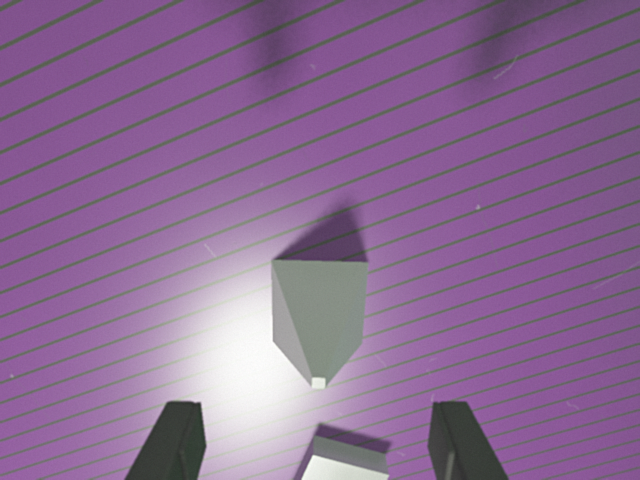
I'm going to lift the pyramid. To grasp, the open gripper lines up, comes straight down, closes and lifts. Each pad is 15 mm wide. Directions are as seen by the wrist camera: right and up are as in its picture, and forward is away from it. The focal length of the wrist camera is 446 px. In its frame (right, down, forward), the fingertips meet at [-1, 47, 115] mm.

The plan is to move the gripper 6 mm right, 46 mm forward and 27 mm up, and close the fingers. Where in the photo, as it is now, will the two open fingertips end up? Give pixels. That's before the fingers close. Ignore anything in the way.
[254, 295] and [415, 295]

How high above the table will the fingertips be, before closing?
35 mm

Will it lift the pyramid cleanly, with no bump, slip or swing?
No.

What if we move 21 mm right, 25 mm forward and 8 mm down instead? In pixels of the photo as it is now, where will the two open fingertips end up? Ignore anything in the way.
[292, 417] and [476, 417]

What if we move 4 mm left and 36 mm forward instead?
[219, 380] and [391, 380]
